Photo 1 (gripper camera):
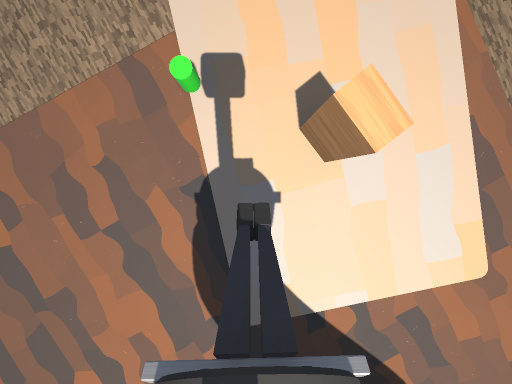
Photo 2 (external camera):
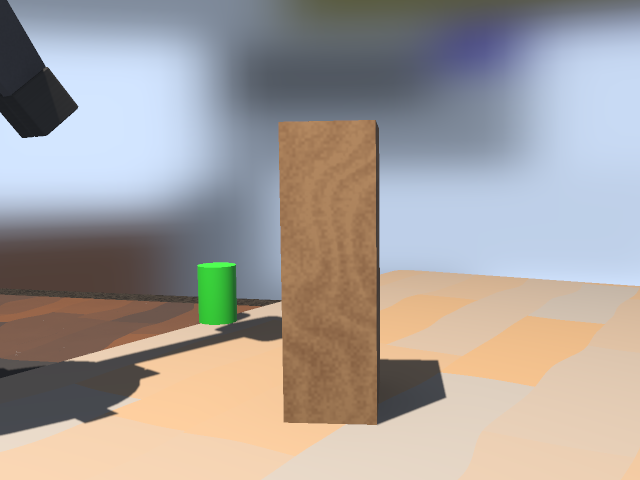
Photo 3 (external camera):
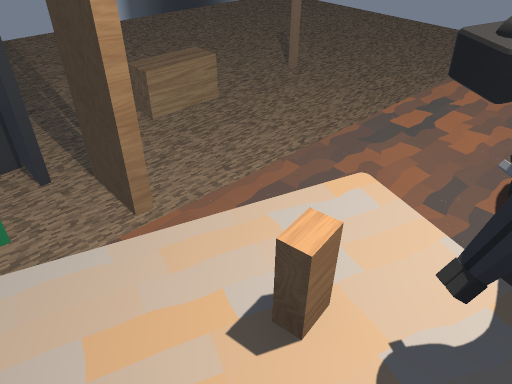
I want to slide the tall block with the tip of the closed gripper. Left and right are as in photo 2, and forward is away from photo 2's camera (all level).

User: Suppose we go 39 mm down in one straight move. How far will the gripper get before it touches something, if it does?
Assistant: All the way
